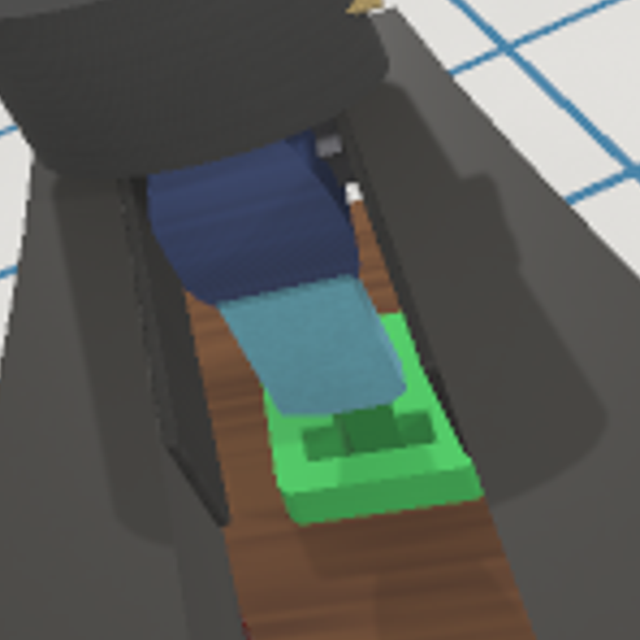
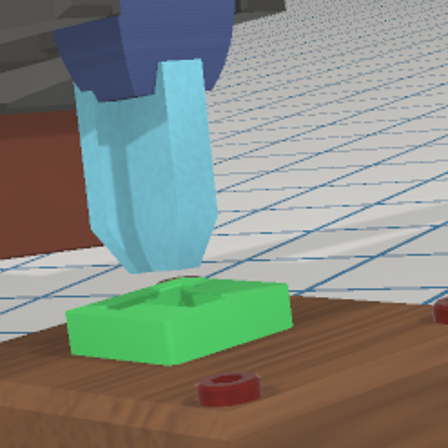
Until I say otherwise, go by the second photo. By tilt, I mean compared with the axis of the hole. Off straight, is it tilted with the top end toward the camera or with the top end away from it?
Top away
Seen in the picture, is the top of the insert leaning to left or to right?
right
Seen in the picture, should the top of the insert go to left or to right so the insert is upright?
left
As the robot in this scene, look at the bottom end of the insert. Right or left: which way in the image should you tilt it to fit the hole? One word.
right
